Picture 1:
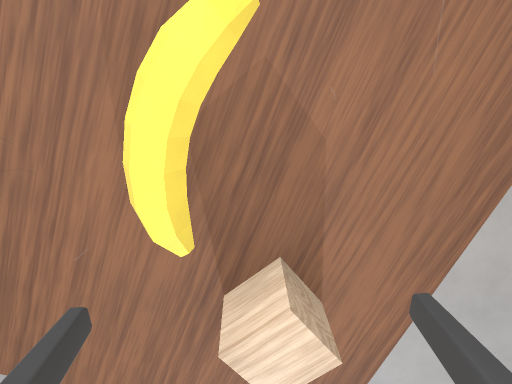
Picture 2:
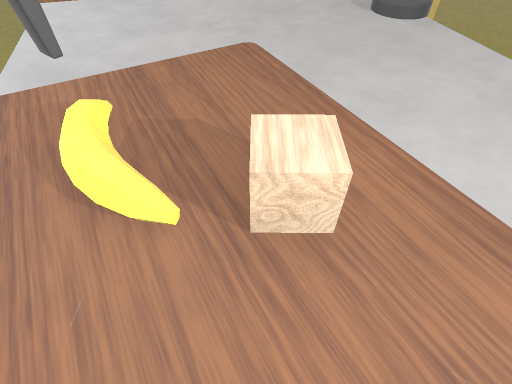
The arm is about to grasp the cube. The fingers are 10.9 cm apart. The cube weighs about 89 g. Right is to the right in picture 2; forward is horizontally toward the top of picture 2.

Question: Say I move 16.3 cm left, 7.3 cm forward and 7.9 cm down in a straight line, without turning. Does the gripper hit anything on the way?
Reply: No.
